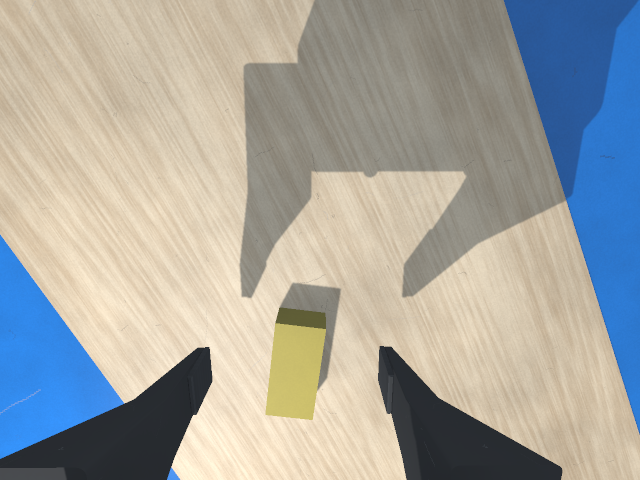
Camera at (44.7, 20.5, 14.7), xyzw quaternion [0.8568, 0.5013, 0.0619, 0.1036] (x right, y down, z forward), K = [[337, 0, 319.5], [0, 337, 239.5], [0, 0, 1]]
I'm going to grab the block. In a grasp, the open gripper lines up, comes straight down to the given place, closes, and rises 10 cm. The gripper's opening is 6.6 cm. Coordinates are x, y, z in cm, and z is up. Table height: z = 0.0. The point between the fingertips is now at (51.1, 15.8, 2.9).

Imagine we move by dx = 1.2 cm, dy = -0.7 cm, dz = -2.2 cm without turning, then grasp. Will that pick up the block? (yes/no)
yes

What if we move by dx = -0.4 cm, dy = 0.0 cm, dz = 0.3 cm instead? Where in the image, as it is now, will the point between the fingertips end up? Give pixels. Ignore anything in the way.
(288, 358)

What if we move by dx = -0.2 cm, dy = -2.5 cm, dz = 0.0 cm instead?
(239, 387)
